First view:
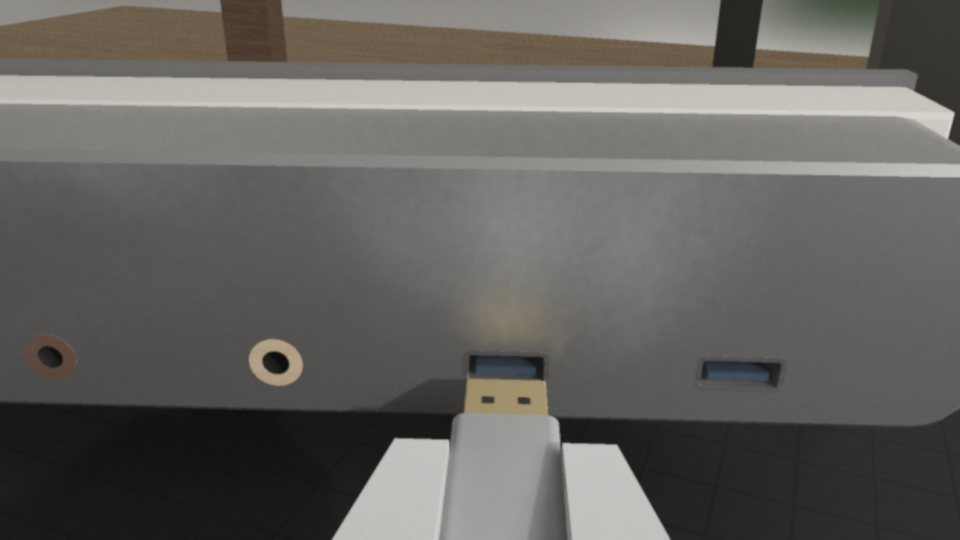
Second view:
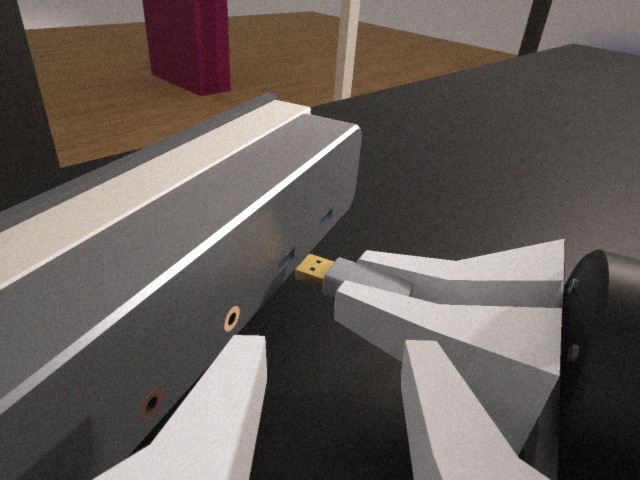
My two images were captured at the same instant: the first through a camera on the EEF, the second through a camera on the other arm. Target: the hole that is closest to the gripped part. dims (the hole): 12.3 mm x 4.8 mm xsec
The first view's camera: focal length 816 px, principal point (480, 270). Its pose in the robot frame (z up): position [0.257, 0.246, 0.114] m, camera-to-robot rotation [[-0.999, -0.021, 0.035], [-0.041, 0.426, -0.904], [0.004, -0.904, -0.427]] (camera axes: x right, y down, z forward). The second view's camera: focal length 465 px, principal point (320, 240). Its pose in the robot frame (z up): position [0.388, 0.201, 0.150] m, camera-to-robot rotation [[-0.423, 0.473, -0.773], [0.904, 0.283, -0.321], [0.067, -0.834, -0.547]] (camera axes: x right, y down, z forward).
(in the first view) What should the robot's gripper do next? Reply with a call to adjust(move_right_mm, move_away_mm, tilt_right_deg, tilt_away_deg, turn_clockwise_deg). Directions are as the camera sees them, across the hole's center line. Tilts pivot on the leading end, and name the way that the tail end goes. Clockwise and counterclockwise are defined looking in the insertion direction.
adjust(-0.1, 0.0, 0, 0, 0)
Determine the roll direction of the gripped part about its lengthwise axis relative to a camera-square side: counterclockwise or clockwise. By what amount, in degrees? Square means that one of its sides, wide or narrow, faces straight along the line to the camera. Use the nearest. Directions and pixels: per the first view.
0°
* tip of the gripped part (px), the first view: (506, 391)
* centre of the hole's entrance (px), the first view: (505, 368)
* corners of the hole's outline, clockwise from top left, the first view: (467, 354), (544, 356), (543, 382), (467, 380)
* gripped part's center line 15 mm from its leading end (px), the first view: (504, 452)
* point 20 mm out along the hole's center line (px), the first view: (504, 445)
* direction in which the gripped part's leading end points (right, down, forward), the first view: [0.04, -0.43, 0.90]
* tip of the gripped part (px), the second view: (301, 265)
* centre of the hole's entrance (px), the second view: (286, 260)
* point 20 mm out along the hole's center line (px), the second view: (333, 276)
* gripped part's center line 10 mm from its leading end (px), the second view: (325, 273)
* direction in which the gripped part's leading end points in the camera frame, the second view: [-0.90, -0.28, 0.32]
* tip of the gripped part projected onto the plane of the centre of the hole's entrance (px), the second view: (286, 260)
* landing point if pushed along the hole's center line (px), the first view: (506, 368)
